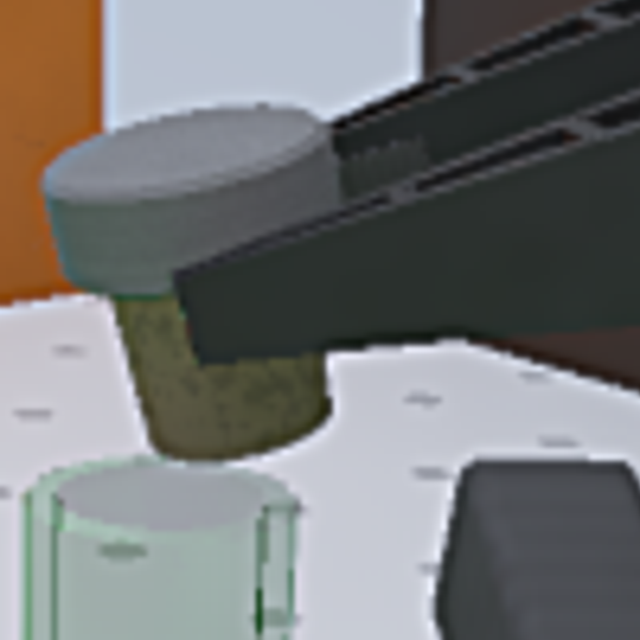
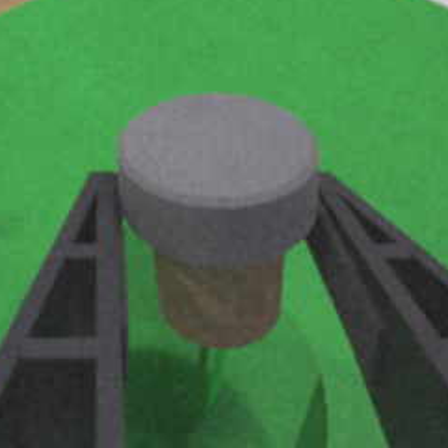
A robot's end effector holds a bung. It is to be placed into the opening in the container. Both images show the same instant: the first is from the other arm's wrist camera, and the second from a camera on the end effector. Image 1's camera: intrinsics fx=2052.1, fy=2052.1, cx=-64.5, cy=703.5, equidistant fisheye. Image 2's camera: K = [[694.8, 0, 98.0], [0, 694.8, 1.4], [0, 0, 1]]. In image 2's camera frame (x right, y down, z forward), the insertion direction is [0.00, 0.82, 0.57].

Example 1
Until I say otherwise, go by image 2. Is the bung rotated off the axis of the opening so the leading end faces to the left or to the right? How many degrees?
7.2° right

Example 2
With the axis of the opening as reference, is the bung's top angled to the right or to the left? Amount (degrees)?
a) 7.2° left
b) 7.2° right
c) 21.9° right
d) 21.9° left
a

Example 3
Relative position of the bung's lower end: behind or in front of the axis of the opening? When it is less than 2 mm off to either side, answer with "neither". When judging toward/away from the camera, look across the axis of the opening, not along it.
in front

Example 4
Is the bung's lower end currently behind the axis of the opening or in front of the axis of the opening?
in front

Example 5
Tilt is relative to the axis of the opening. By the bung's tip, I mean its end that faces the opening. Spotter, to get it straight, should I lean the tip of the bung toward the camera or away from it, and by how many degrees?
Away from the camera, 12.0°

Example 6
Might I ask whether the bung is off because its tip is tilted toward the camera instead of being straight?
Yes
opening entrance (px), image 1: [161, 495]
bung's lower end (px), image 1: [240, 423]
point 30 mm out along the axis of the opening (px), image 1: [166, 218]
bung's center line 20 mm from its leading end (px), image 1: [205, 253]
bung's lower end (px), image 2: [218, 299]
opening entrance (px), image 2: [160, 268]
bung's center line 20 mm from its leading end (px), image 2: [216, 204]
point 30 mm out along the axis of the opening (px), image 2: [169, 158]
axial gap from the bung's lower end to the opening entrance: 5 mm
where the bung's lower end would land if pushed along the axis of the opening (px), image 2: [215, 317]
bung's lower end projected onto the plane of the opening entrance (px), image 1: [238, 469]

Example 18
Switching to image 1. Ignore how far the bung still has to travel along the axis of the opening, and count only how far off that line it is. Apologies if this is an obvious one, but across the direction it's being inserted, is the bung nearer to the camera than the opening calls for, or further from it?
further

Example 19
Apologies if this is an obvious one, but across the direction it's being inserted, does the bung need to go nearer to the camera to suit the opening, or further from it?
nearer
